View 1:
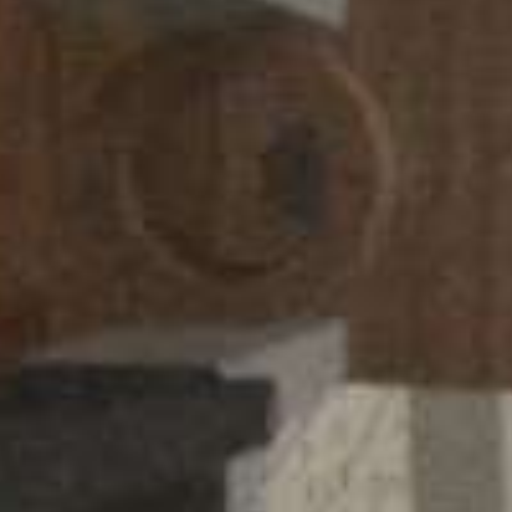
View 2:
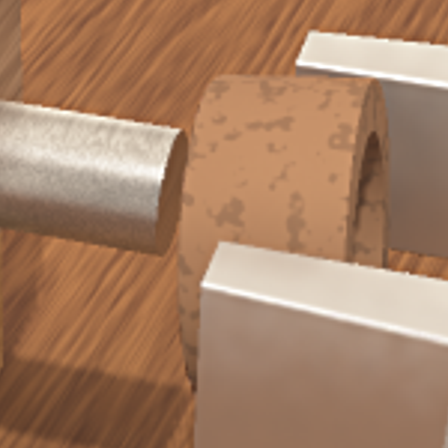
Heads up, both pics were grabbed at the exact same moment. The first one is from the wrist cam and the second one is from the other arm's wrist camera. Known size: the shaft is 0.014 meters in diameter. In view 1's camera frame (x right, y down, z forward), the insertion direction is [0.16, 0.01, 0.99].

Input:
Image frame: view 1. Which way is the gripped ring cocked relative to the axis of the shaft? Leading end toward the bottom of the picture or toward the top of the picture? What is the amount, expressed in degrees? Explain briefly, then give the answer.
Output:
Leading end at x=259, y=170
10 mm back along its center line: x=239, y=174
If it were straight, that would be at x=229, y=170
The difference has a component of 3.4 px toward the bottom of the picture
At about 8.08 px/mm, that's 3.4 / 8.08 = 0.4 mm
Its tail end leans asin(0.4 / 10) = 2° that way, so its leading end points toward the top of the picture
Answer: up, 2 deg
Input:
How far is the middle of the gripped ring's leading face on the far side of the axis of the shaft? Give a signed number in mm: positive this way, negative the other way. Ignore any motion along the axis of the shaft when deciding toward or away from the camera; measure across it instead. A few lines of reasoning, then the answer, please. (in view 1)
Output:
View 1: leading end at x=259, y=170, shaft at x=309, y=170
View 2: leading end at x=214, y=240, shaft at x=172, y=193
Let g be the gap along the axis, d the offset away from view 1's camera, and s the offset downward in view 1
s ≈ 0.1 mm
In view 1 it looks 6.6 mm out along the axis: 0.32 g + 0.95 d = 6.6
In view 2 it looks 5.4 mm out along the axis: 0.98 g + 0.11 d + 0.16 s = 5.4
Solving: g = 4.9 mm, d = 5.3 mm
Answer: 5.3
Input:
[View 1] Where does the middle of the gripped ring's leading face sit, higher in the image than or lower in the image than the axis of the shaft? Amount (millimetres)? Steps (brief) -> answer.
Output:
Leading end at x=259, y=170, shaft at x=309, y=170
Gap along the axis ≈ 4.9 mm
Pushed straight on, it lands at x=272, y=170
Its miss has a component of 0.6 px toward the bottom of the picture
Scale that way ≈ 7.38 px/mm
Offset = 0.6 / 7.38 = 0.1 mm
Answer: lower, 0.1 mm
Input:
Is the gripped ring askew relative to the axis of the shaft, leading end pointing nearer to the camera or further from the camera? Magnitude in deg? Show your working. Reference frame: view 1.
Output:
If it were straight, the gripped ring would be seen about 21° from end-on
It's seen about 14° from end-on
Its tail end leans 21 - 14 = 7° nearer to the camera, so its leading end points further from the camera
Answer: further, 7 deg
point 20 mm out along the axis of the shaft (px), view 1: x=255, y=170
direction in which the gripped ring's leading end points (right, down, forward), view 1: [0.03, -0.03, 1.00]
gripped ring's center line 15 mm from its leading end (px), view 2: x=350, y=246
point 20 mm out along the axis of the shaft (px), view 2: x=354, y=224
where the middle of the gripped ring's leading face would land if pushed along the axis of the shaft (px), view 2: x=170, y=233
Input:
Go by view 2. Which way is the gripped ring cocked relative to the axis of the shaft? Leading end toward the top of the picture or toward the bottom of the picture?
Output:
down
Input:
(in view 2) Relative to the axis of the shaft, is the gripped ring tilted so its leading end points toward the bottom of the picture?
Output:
yes
